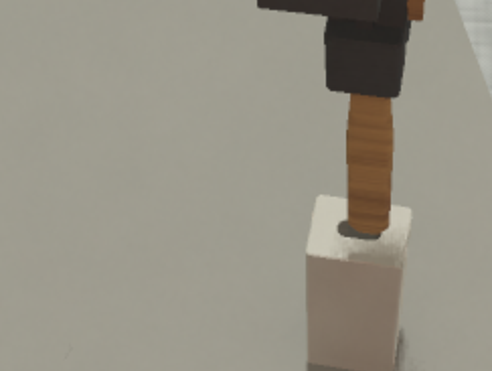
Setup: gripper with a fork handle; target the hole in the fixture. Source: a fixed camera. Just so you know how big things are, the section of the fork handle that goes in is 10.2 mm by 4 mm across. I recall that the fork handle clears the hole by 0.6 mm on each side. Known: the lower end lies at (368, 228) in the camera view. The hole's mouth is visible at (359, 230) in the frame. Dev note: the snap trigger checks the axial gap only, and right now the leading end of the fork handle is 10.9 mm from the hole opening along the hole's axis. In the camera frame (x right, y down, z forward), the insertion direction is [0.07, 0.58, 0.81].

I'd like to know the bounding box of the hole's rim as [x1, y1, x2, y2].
[336, 220, 381, 240]
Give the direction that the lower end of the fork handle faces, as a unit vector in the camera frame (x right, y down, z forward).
[0.11, 0.47, 0.88]
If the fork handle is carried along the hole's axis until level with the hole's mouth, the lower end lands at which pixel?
(366, 252)
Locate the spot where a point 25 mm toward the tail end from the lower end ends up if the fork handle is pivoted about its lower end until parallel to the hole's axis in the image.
(371, 170)
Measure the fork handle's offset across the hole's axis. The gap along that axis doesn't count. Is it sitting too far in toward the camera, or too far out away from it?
Too far in toward the camera
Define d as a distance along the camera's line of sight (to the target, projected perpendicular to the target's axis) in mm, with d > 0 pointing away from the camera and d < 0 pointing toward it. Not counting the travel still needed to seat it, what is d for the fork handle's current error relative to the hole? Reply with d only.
-6.5
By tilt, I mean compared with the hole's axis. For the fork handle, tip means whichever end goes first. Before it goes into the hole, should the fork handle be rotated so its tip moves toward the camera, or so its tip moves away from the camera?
It should be rotated so its tip moves toward the camera.
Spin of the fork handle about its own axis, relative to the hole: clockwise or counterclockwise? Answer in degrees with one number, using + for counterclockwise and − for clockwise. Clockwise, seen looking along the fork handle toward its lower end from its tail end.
0.0
